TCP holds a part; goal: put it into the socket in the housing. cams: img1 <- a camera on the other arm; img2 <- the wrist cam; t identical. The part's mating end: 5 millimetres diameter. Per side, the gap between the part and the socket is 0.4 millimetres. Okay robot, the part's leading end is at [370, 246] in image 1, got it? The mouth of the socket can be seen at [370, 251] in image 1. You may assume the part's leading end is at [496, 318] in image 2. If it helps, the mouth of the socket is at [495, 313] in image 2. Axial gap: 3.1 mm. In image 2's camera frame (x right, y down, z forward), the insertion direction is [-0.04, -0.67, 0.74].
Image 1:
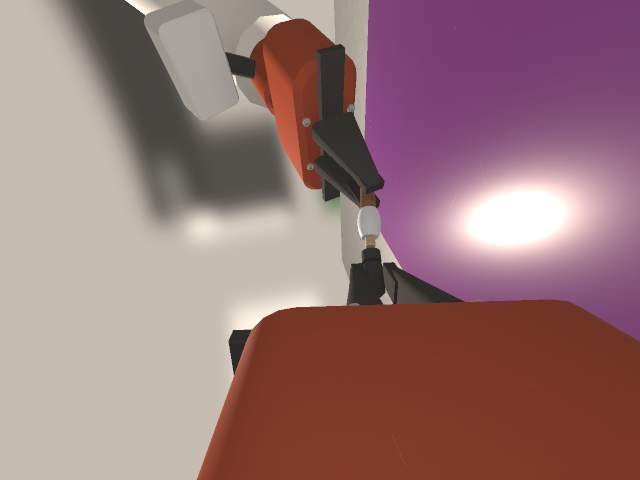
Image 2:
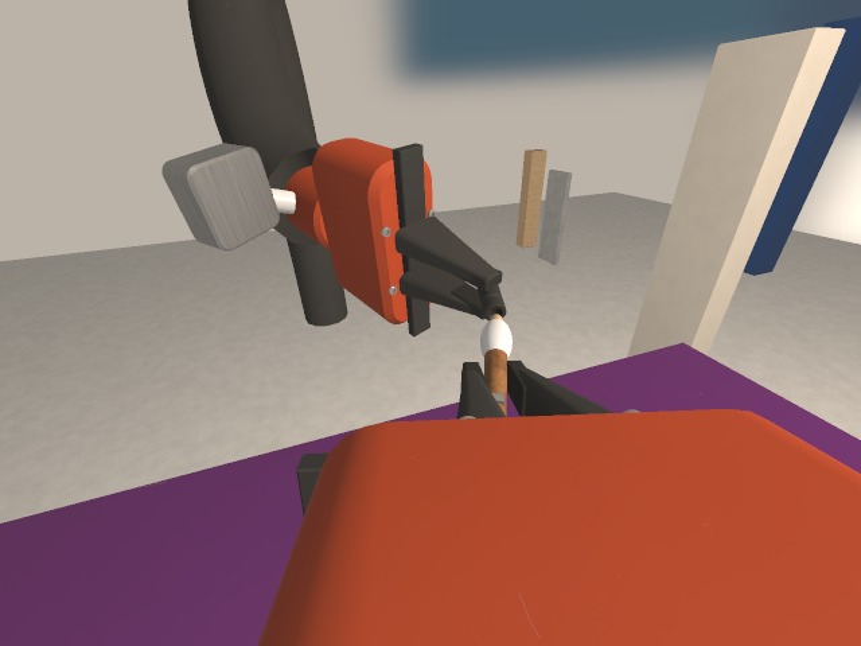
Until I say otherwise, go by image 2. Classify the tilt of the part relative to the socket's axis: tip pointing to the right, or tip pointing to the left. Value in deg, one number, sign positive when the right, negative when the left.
10
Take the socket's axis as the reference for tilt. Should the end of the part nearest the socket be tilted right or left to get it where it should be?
left
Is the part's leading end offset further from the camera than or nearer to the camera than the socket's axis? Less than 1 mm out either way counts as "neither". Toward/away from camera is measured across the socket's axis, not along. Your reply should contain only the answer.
neither
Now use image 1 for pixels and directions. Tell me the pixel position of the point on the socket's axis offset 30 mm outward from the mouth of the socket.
[365, 206]
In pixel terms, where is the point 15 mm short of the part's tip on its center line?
[369, 220]
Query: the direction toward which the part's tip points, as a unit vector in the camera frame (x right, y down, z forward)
[-0.02, 0.93, -0.37]
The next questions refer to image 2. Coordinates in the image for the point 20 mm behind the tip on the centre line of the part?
[495, 353]
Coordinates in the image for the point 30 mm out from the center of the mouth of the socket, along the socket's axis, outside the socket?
[510, 366]
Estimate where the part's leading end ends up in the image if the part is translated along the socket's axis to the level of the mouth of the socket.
[494, 313]
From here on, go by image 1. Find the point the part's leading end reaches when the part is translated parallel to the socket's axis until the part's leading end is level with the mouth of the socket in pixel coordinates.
[371, 251]
